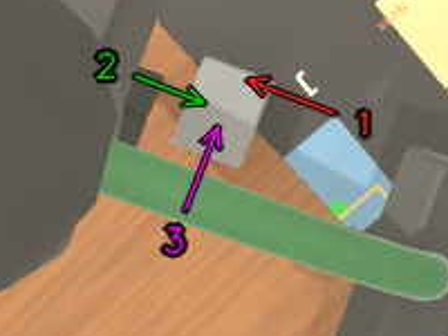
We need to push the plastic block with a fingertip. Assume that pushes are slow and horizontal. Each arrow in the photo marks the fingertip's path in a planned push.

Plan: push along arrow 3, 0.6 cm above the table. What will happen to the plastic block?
It slides along with almost no turn.
